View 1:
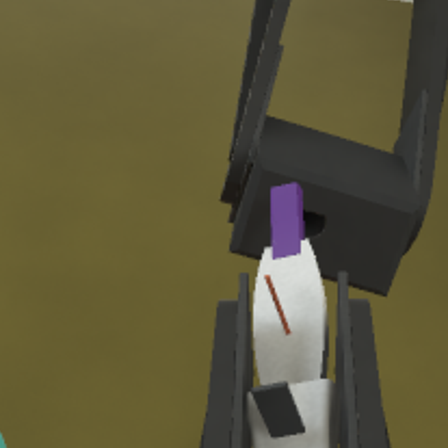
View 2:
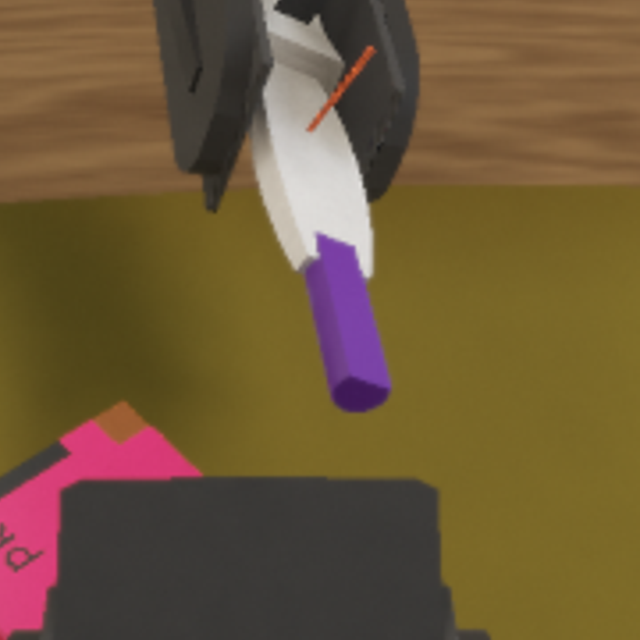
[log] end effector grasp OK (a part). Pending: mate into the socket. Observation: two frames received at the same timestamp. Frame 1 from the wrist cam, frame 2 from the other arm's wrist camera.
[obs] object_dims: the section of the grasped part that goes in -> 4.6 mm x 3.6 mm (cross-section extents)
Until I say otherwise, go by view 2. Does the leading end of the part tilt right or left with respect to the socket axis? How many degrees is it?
8 deg right
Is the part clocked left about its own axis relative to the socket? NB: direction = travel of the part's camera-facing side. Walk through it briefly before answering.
Across its leading end, its midline runs from (335, 384) to (386, 401)
Matched to the socket, that would run from (330, 396) to (391, 390)
So it's rolled about 32° right
So: No
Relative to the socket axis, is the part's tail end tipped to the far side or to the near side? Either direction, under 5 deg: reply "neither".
Far side
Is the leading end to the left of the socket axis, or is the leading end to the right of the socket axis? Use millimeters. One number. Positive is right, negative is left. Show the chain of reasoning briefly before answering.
Leading end at (361, 393), socket at (286, 507)
Gap along the axis ≈ 6.9 mm
Pushed straight in, it lands at (363, 478)
Its miss has a component of 78.0 px right
Scale that way ≈ 13.33 px/mm
Offset = 78.0 / 13.33 = 5.9 mm
So: 5.9
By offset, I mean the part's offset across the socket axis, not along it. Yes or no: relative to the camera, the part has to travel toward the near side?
No
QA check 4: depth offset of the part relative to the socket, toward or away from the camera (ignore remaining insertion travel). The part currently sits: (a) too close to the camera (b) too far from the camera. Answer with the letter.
a
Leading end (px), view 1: (286, 191)
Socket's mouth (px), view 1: (308, 222)
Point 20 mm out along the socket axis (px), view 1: (310, 272)
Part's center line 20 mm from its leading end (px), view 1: (289, 282)
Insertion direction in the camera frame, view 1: [0.02, -0.48, 0.88]
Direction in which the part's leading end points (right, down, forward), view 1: [-0.01, -0.74, 0.67]
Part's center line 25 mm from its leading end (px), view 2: (310, 182)
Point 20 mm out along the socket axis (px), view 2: (284, 280)
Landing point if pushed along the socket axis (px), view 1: (286, 177)
